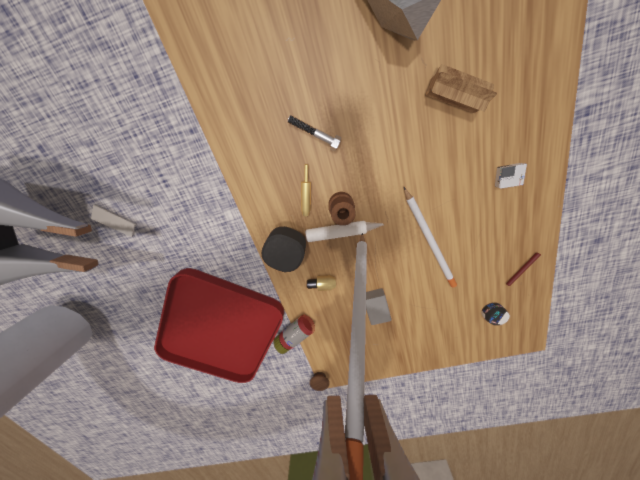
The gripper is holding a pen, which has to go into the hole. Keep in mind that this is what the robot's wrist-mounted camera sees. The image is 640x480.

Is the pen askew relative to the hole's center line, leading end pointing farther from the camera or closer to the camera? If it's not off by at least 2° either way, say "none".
Closer
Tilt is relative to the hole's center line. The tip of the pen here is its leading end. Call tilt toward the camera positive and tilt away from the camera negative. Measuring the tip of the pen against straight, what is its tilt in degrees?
+14°
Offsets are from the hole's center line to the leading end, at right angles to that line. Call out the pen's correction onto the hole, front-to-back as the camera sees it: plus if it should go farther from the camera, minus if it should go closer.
-9.8 mm
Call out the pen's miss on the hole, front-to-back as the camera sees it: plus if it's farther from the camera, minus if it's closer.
+9.8 mm
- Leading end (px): (362, 233)
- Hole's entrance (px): (343, 214)
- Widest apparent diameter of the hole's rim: 12 px
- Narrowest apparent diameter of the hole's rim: 11 px
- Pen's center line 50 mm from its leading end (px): (360, 279)
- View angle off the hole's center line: 18°
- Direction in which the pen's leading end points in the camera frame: [0.16, -0.65, 0.74]
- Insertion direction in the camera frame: [0.02, -0.41, 0.91]
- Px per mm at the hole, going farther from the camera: 1.0
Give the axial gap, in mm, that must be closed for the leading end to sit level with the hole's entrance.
Can't tell exactly from this far: about 21 to 45 mm. A closer look would settle it.
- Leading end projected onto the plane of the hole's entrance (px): (357, 219)
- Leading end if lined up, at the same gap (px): (346, 226)
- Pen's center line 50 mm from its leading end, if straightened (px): (373, 262)
